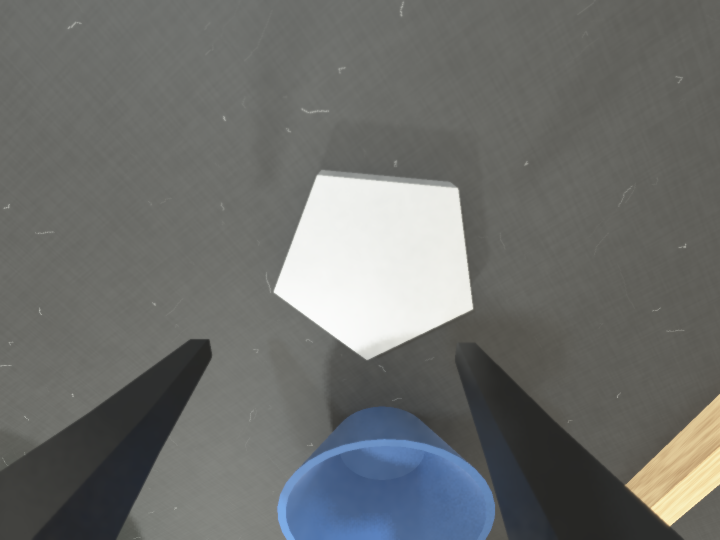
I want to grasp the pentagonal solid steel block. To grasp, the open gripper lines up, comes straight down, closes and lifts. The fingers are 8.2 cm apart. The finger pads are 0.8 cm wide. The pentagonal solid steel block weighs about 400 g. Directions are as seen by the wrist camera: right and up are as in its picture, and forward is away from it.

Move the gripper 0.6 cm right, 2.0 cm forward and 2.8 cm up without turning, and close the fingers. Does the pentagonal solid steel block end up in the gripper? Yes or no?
No

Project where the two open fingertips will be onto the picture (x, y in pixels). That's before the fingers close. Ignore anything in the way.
(248, 263) and (458, 265)

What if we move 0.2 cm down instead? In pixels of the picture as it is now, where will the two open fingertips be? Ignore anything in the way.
(210, 352) and (455, 355)

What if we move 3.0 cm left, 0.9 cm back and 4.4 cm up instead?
(104, 210) and (367, 212)

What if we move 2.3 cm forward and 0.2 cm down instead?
(234, 341) and (440, 343)

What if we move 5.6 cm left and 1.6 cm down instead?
(43, 394) and (286, 398)

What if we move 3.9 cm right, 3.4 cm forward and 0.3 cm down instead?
(333, 338) and (525, 340)

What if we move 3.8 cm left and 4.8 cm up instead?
(98, 205) and (342, 207)
